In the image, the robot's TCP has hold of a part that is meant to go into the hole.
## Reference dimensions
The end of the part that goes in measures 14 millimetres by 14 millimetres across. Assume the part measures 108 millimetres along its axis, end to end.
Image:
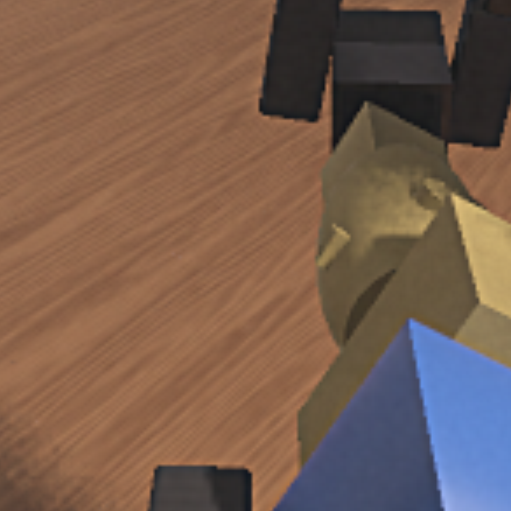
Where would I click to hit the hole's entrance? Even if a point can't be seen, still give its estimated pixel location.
[390, 136]

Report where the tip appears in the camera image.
[381, 154]

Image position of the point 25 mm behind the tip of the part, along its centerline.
[396, 234]

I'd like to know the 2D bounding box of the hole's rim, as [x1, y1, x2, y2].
[339, 89, 443, 182]

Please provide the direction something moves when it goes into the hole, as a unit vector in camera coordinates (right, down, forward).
[0.02, -0.38, 0.92]

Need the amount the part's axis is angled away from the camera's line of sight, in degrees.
27

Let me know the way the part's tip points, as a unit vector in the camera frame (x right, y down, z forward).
[-0.03, -0.38, 0.92]

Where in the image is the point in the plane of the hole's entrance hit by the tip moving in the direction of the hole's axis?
[380, 136]

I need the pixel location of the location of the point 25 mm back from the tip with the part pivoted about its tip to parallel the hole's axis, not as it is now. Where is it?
[386, 234]

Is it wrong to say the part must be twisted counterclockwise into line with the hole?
No

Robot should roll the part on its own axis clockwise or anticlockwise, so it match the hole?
anticlockwise

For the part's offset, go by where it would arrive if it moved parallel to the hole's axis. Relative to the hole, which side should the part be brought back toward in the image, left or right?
Right

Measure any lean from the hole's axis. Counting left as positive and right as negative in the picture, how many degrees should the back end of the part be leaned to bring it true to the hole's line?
3°

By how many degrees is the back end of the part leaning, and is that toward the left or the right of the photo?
3°, toward the right.
